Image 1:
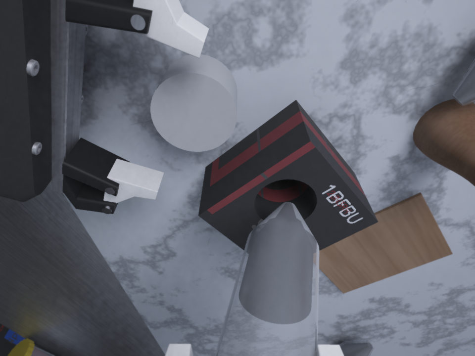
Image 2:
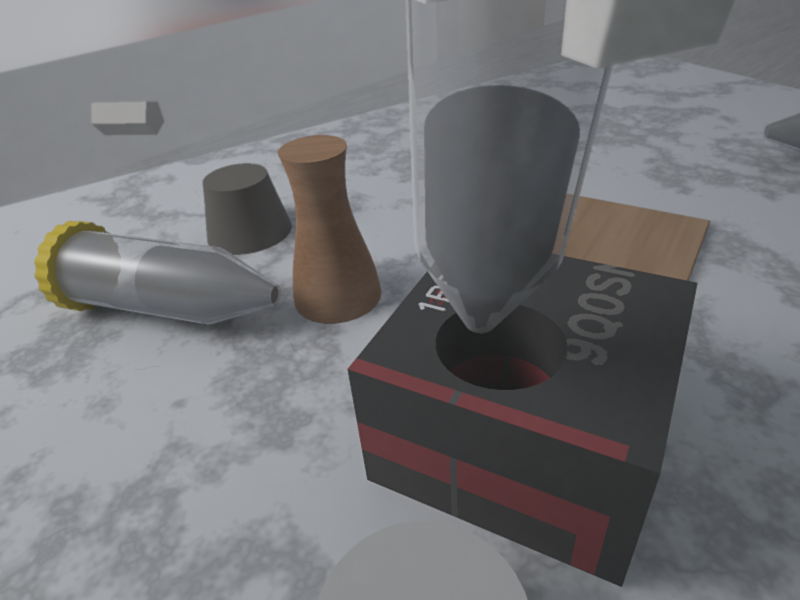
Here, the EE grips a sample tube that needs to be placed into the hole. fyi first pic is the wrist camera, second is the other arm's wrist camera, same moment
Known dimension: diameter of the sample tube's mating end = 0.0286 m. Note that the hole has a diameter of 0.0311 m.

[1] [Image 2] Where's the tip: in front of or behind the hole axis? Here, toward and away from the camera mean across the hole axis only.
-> In front
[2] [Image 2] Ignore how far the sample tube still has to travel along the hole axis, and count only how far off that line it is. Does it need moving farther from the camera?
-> Yes.
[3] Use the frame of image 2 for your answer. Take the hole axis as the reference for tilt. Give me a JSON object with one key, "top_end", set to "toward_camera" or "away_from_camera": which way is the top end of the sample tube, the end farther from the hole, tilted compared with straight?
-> {"top_end": "toward_camera"}
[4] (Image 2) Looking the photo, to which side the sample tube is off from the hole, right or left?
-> Left
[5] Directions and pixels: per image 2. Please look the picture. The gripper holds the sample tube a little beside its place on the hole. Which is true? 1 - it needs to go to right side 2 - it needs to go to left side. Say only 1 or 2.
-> 1
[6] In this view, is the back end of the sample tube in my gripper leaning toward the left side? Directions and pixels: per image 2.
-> No
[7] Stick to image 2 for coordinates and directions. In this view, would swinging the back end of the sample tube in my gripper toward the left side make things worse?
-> No
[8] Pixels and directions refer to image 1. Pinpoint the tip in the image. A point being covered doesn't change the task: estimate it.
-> (288, 207)
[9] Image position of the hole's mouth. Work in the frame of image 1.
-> (285, 203)
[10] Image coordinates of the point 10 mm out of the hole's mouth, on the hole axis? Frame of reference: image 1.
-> (287, 218)
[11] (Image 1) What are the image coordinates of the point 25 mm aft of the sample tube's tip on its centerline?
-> (282, 247)
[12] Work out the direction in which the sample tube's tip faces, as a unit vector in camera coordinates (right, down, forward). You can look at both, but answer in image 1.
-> [0.22, -0.55, 0.80]
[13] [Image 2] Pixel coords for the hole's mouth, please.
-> (500, 342)
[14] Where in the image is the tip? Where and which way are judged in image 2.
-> (480, 320)
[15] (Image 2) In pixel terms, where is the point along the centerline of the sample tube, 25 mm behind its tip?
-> (488, 241)
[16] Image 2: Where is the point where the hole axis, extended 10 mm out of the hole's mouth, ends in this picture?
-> (501, 309)
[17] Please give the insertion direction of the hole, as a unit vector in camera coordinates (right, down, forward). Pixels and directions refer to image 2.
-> [0.07, 0.79, 0.60]
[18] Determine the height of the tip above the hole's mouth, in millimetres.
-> 9.0 mm
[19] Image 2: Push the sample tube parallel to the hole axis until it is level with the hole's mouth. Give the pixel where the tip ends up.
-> (479, 350)
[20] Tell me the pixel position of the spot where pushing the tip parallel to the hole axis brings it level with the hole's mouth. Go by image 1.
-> (286, 195)
